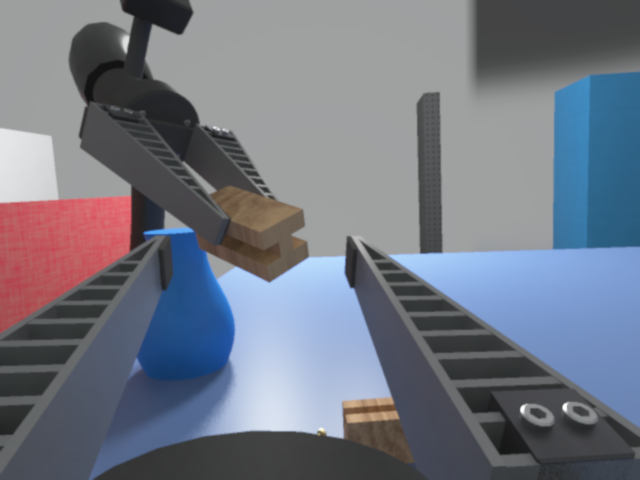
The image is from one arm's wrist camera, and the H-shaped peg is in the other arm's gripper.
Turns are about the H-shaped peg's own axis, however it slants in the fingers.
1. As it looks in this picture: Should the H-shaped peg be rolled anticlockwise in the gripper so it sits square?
no
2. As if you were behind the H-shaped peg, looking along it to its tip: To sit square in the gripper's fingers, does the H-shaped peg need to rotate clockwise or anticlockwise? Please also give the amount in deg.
25° anticlockwise
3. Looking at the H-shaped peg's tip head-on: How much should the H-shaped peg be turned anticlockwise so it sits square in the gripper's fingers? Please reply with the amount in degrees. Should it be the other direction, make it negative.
-25
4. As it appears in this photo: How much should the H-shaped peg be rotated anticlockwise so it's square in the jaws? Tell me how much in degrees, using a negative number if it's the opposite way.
-25
